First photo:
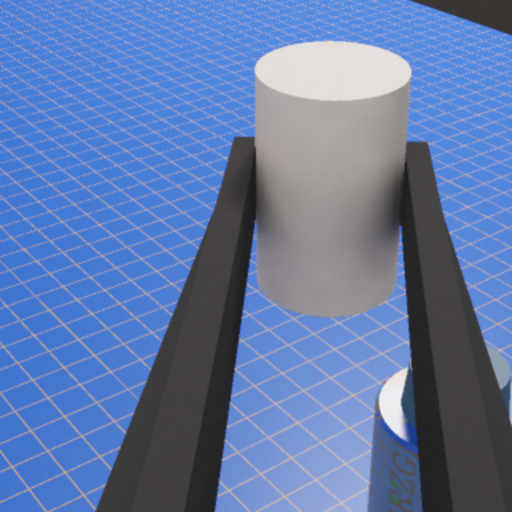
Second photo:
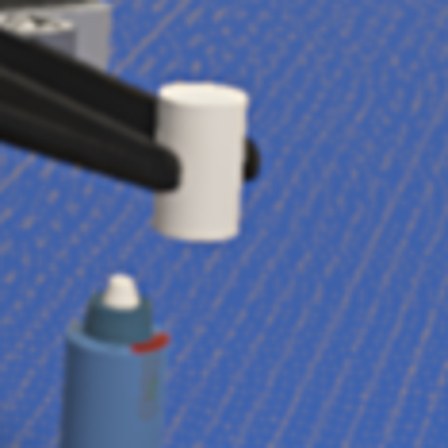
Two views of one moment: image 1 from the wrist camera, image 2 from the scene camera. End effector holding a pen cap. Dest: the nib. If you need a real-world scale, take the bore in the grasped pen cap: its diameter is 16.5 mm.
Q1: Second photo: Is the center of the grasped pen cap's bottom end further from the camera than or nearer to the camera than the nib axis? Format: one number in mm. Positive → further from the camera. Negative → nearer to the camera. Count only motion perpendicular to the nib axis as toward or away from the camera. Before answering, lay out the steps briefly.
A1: The second photo: lower end at [194, 229], nib at [121, 280]
The first photo: lower end at [326, 278], nib at [463, 338]
Let g be the gap along the axis, d the offset away from the second photo's camera, and s the offset to the right in the second photo
s ≈ 15.2 mm
In the second photo it looks 12.3 mm out along the axis: 0.95 g + 0.32 d = 12.3
In the first photo it looks 5.5 mm out along the axis: 0.82 g - 0.5 d + 0.27 s = 5.5
Solving: g = 8.9 mm, d = 11.9 mm
Answer: 11.9
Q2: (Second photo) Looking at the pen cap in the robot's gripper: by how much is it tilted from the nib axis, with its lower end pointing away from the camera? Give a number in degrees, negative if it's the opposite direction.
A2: -1
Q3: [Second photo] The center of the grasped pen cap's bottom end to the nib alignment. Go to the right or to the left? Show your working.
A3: Lower end at [194, 229], nib at [121, 280]
Gap along the axis ≈ 9.0 mm
Pushed straight on, it lands at [191, 267]
Its miss has a component of 68.9 px to the right
Scale that way ≈ 4.54 px/mm
Offset = 68.9 / 4.54 = 15.2 mm
Answer: left
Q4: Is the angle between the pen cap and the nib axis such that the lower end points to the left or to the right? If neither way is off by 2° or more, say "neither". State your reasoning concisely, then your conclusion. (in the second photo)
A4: Lower end at [194, 229]
30 mm back along its center line: [203, 96]
If it were straight, that would be at [204, 97]
The difference has a component of 1.4 px to the left
At about 4.58 px/mm, that's 1.4 / 4.58 = 0.3 mm
Its top leans asin(0.3 / 30) = 1° that way, so its lower end points to the right
Answer: neither
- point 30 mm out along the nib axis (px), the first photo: [487, 142]
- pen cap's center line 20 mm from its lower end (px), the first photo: [330, 146]
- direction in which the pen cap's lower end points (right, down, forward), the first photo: [0.00, 0.87, 0.50]
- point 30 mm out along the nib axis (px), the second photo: [130, 147]
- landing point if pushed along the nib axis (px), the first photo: [323, 332]
